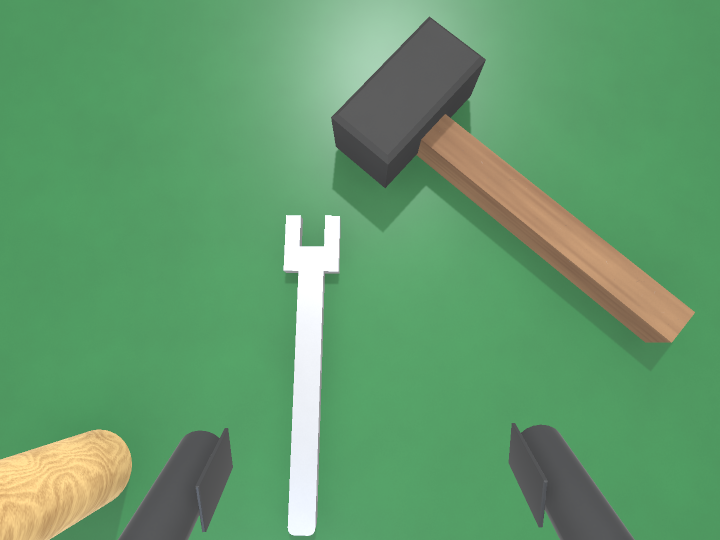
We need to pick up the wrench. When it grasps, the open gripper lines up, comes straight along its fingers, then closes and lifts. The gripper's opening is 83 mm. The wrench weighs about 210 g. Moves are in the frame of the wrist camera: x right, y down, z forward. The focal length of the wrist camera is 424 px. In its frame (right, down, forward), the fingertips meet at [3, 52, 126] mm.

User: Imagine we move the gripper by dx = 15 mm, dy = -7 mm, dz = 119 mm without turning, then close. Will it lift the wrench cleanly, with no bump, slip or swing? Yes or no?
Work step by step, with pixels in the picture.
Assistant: Open fingertips: [319, 349] and [463, 346]
Their height above the table: 8 mm
Way in: a finger hits the wrench at [319, 362].
Answer: No

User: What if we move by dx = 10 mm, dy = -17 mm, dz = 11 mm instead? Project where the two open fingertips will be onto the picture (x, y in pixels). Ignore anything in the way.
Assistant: [271, 379] and [528, 375]

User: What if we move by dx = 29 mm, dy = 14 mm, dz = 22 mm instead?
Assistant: [332, 461] and [570, 457]

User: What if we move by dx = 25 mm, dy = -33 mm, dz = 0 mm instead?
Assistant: [313, 337] and [593, 331]

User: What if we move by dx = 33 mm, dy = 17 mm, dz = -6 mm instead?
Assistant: [339, 514] and [633, 510]

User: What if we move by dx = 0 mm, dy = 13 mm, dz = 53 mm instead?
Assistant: [268, 427] and [465, 423]

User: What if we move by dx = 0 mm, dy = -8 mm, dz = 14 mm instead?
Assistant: [243, 405] and [494, 400]
